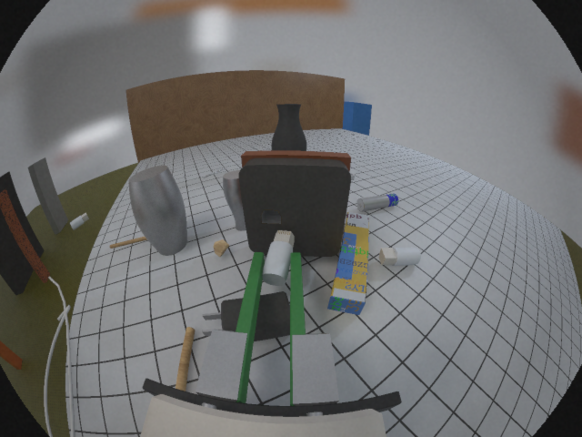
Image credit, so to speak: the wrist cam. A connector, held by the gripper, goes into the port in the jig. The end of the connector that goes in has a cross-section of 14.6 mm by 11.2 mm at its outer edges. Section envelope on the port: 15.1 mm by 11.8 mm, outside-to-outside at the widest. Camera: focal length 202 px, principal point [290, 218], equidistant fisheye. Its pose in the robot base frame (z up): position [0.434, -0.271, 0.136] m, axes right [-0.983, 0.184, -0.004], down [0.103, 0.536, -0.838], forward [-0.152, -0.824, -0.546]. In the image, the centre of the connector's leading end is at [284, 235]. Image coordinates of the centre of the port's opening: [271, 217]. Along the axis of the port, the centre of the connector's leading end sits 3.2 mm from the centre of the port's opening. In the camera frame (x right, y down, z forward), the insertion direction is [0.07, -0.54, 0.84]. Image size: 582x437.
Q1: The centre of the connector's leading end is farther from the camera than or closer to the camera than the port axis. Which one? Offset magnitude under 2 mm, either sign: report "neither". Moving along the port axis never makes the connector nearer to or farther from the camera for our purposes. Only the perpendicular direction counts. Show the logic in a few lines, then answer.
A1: Leading end at [284, 235], port at [271, 217]
Gap along the axis ≈ 3.2 mm
Pushed straight in, it lands at [285, 233]
Its miss has a component of 12.9 px farther from the camera
Scale that way ≈ 1.04 px/mm
Offset = 12.9 / 1.04 = 12.4 mm
So: farther
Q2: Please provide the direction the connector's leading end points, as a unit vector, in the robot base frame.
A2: [-0.34, -0.93, 0.15]
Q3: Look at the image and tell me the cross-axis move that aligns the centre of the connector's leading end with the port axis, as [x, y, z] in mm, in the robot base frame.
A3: [10.3, -2.7, 14.8]
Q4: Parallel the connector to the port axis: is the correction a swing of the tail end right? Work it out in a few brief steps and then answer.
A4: Leading end at [284, 235]
30 mm back along its center line: [277, 266]
If it were straight, that would be at [280, 262]
The difference has a component of 2.8 px left
At about 1.47 px/mm, that's 2.8 / 1.47 = 1.9 mm
Its tail end leans asin(1.9 / 30) = 4° that way, so its leading end points right
So: yes
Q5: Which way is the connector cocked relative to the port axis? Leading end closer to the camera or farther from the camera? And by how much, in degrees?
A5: closer, 9°
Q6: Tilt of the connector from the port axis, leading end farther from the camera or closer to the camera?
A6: closer
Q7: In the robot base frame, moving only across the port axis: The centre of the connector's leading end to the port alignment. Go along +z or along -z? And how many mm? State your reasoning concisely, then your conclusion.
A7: Move right ≈ -13.5 mm, along [-0.95, 0.24, -0.21]
Move farther from the camera ≈ -12.3 mm, along [0.20, -0.05, -0.98]
z: -13.5 × -0.21 + -12.3 × -0.98 = 14.9 mm
So: +z, 14.9 mm
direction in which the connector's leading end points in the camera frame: [0.16, -0.65, 0.74]
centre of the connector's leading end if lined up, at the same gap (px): [270, 219]
